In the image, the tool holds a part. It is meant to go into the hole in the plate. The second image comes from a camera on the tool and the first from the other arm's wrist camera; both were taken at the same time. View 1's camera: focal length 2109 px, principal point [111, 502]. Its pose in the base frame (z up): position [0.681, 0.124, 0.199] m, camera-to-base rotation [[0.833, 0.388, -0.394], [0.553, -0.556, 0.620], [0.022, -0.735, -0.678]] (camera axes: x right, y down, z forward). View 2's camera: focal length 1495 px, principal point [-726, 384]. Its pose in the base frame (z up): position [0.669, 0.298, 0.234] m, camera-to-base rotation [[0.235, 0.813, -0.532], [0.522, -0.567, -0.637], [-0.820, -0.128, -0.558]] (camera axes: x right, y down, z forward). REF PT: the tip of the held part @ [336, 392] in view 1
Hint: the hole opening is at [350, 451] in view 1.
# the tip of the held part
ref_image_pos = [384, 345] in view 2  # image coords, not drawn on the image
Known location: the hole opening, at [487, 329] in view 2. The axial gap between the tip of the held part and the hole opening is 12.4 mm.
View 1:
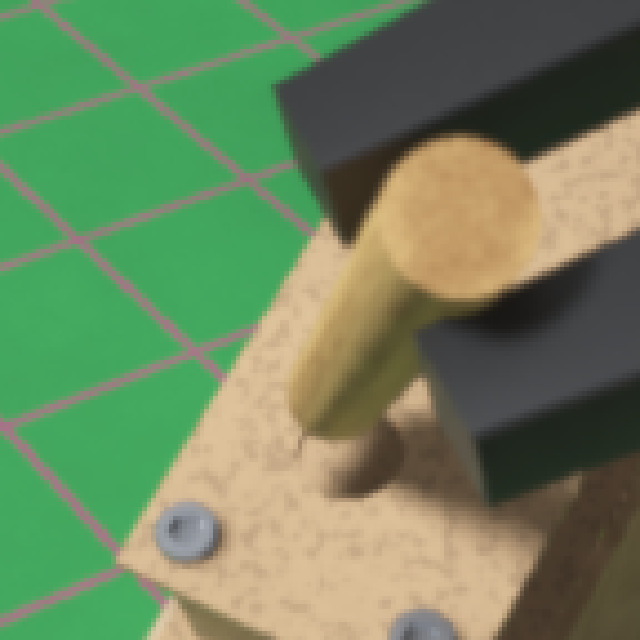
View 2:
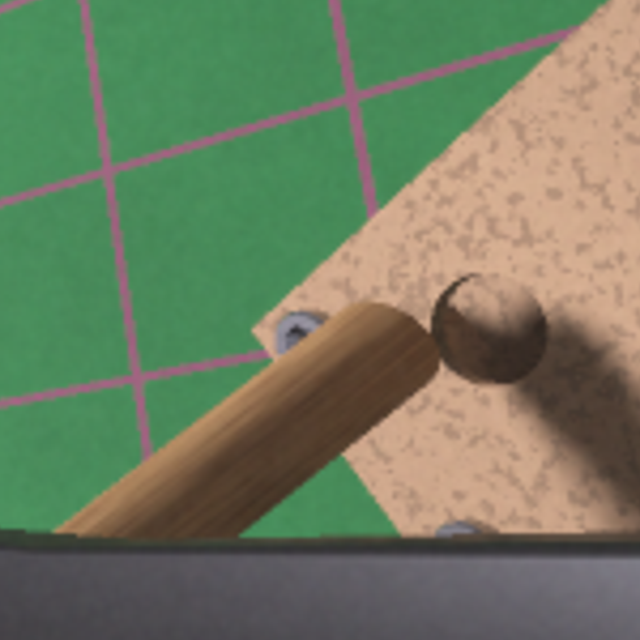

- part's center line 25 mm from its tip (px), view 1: [365, 350]
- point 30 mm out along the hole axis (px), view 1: [309, 299]
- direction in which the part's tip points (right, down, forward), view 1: [0.01, 0.09, 1.00]
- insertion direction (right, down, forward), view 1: [0.22, 0.42, 0.88]
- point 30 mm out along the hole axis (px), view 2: [227, 370]
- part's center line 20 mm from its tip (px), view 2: [240, 459]
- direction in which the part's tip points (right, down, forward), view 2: [0.82, -0.52, 0.23]
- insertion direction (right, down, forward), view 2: [0.97, -0.13, 0.22]
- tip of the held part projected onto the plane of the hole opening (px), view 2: [488, 329]
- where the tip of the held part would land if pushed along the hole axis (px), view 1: [352, 450]
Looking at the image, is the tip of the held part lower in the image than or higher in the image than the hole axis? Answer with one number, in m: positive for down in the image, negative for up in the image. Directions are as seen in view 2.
0.0000
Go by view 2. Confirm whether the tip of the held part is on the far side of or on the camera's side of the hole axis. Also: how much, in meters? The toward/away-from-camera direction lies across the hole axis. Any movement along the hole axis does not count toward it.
0.0002 m to the camera's side
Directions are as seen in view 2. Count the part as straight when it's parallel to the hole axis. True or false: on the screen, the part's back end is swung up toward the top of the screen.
False
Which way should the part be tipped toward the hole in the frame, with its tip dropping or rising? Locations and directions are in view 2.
dropping
